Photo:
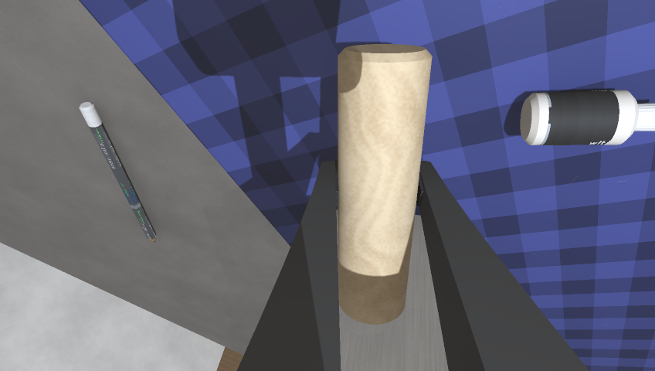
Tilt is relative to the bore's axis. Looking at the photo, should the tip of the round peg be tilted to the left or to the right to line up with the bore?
To the right.
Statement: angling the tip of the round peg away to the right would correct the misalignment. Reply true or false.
true
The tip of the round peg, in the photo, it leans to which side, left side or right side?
left
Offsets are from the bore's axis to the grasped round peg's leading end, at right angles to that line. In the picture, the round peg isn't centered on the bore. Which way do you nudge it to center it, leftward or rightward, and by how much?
Leftward, 2.2 mm
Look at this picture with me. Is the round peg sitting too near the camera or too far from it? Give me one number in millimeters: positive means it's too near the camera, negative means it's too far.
+9.7 mm
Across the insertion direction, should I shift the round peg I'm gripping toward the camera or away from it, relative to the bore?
I should shift it away from the camera.
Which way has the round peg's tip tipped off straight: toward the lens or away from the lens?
Toward the lens, by 20°.
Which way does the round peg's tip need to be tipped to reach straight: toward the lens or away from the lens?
Away from the lens, by 20°.
